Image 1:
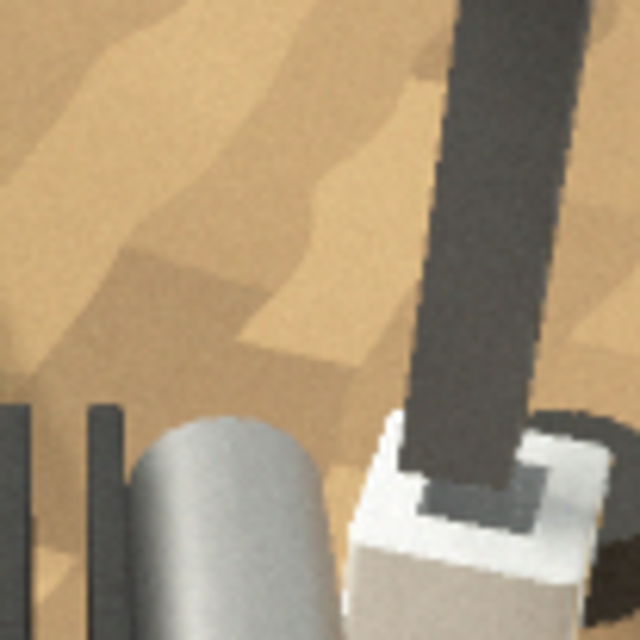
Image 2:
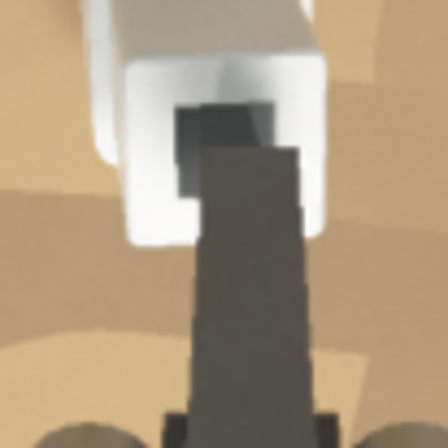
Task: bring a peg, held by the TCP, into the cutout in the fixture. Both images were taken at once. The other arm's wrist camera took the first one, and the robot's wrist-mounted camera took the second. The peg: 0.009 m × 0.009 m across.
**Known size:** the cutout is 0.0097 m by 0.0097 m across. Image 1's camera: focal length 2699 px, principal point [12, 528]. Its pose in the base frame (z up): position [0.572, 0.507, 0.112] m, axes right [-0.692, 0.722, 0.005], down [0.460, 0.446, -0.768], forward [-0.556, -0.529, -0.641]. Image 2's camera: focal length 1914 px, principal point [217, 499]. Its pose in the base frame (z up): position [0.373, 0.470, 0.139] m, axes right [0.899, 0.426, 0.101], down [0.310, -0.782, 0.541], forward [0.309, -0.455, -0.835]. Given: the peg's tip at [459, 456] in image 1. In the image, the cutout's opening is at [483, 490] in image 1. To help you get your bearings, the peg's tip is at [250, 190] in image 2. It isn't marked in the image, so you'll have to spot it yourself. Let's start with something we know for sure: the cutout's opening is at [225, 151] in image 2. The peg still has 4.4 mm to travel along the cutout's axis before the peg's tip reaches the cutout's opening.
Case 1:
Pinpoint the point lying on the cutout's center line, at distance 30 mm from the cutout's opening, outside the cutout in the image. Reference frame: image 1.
[529, 184]

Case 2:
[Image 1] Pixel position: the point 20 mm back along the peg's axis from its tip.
[491, 238]

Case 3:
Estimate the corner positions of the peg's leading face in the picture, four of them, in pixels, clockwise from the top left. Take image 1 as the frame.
[415, 420], [523, 440], [505, 495], [395, 473]

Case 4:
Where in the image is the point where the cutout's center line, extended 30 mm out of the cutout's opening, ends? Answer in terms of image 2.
[264, 293]

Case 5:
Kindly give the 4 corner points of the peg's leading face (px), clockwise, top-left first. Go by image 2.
[201, 145], [299, 144], [298, 233], [203, 233]

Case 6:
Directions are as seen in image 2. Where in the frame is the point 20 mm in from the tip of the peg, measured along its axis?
[250, 287]

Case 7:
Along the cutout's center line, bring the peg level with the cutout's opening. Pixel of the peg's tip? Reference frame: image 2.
[245, 171]

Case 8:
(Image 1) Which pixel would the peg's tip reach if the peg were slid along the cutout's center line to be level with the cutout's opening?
[454, 498]

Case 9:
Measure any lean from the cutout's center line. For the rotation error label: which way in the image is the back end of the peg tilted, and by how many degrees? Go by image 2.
Left, 6°

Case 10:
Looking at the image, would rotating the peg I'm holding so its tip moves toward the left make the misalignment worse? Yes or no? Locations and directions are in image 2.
No

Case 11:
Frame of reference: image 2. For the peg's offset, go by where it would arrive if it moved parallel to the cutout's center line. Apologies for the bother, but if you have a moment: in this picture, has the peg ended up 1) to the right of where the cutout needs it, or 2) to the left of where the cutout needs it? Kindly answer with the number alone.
1

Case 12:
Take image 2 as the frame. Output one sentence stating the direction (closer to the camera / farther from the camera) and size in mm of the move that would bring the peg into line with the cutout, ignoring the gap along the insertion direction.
Move it 3 mm closer to the camera.
